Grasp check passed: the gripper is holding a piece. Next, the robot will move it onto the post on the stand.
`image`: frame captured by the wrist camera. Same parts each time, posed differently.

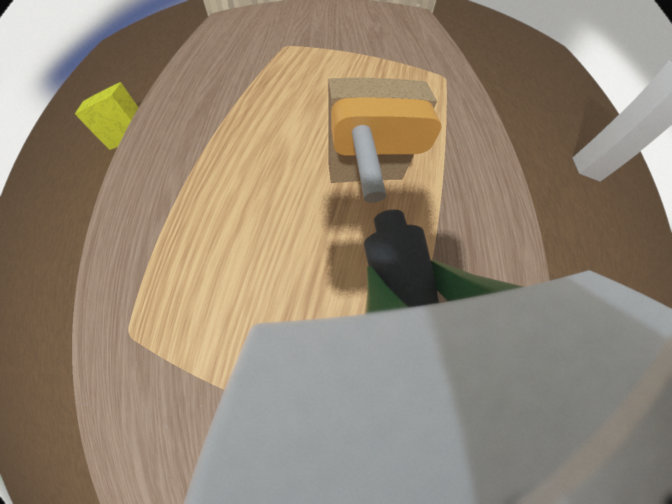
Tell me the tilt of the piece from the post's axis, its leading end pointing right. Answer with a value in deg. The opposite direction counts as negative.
-3
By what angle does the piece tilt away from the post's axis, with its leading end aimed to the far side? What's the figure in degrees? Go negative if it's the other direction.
4
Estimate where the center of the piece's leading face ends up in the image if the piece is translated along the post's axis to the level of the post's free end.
(384, 196)

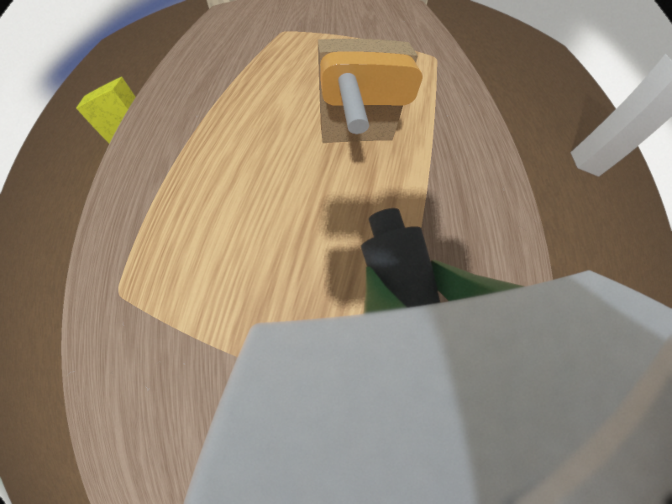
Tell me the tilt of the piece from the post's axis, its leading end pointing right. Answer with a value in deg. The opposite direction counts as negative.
-7
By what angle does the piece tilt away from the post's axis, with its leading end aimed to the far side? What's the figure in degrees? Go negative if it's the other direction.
-6
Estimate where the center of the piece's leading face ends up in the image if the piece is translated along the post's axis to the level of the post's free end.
(367, 135)

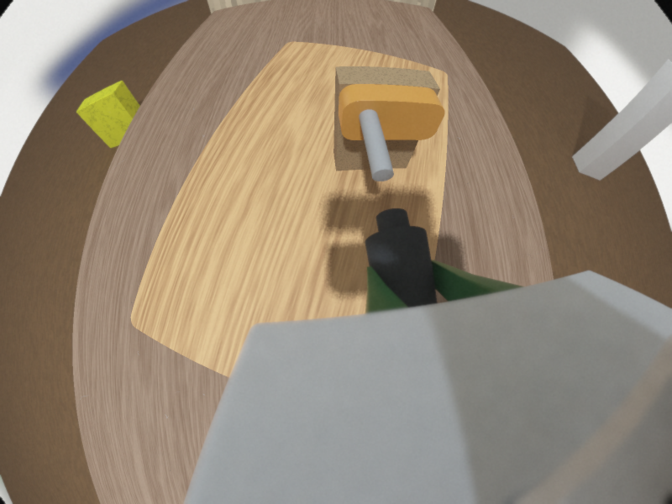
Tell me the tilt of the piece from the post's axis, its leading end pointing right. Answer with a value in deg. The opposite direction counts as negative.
0
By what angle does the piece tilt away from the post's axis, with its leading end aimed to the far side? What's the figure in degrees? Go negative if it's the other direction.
0
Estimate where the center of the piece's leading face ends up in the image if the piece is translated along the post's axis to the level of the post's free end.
(383, 175)

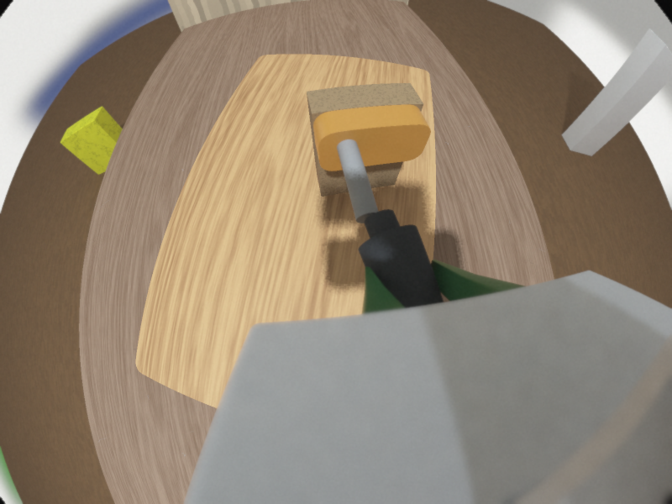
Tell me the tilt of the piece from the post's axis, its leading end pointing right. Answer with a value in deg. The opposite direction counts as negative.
-6
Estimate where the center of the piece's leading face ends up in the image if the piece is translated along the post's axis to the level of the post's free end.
(378, 215)

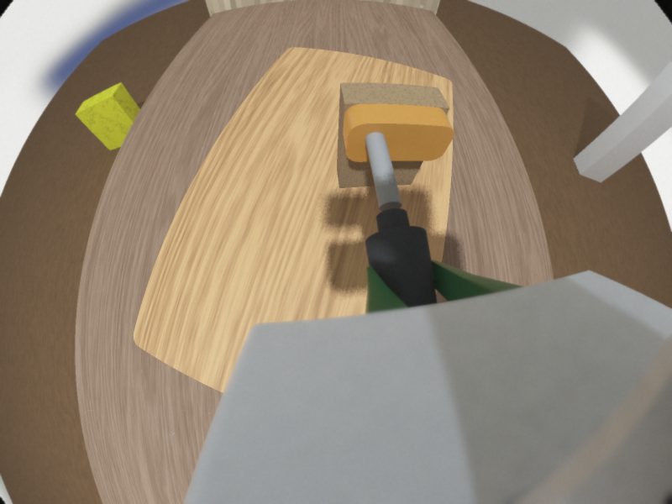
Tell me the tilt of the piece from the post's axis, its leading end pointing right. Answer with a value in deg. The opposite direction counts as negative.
0
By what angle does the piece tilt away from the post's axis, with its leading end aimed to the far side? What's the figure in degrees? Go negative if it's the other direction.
0
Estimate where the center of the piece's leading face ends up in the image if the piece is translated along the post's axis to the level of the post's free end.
(389, 205)

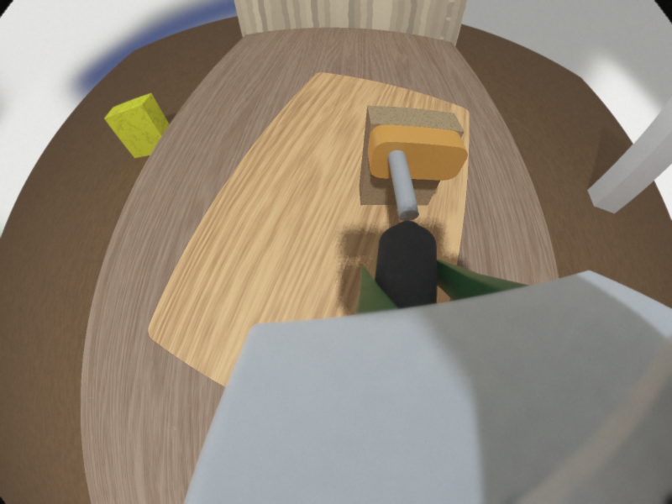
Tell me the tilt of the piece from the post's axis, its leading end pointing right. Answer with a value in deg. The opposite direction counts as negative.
7
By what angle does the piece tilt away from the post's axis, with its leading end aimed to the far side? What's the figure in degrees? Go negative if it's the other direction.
25
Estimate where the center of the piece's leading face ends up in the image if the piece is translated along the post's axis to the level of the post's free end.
(405, 215)

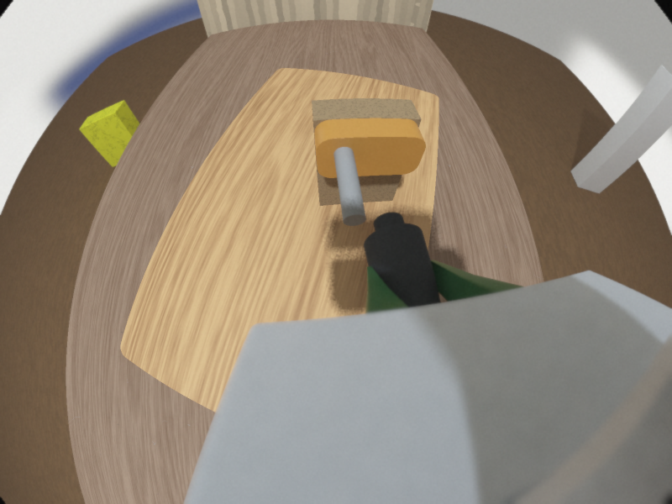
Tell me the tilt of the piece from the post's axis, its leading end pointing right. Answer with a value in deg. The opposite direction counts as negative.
-2
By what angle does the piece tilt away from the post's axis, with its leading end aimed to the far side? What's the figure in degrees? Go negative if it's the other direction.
7
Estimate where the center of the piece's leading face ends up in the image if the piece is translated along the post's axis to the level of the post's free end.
(387, 218)
